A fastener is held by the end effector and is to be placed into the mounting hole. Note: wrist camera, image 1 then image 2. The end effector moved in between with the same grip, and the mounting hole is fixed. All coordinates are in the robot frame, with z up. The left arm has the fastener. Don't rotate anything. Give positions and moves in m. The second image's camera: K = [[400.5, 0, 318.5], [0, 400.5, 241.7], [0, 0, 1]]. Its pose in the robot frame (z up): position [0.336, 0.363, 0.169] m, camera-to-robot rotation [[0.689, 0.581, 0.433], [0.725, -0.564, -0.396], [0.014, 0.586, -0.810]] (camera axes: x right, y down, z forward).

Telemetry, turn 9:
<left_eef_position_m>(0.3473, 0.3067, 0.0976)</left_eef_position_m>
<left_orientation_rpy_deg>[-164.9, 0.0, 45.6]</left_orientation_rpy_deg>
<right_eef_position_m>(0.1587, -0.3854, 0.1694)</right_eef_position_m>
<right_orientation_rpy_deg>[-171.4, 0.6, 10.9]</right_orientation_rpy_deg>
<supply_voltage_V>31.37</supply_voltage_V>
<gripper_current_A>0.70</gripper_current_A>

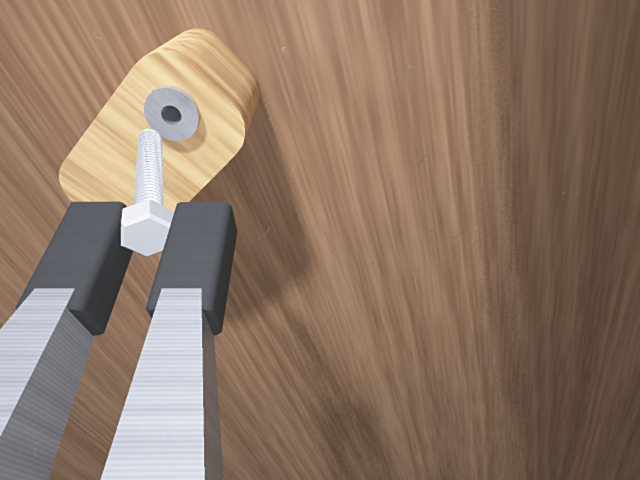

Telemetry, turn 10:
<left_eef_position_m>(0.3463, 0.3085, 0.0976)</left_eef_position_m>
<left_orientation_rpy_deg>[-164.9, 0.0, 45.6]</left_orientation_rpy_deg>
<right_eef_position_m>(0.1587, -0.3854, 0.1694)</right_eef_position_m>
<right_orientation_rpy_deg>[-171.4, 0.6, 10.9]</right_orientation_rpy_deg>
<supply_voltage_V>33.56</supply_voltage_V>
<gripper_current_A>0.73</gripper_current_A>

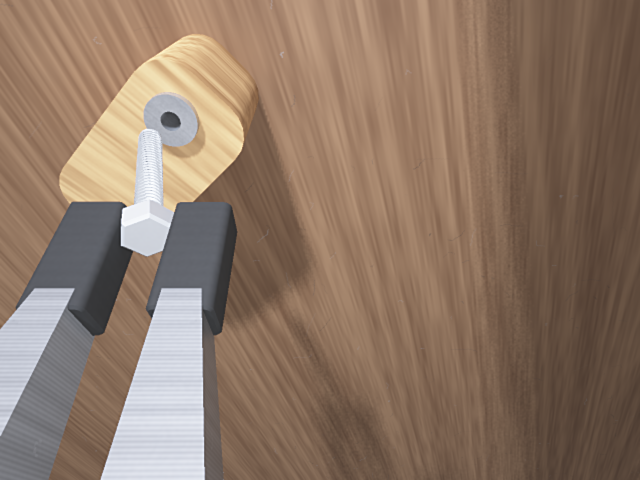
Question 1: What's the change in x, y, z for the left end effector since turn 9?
(-0.0010, 0.0018, 0.0000)
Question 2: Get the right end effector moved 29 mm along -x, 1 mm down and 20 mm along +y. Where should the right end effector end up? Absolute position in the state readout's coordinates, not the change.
(0.1297, -0.3654, 0.1684)
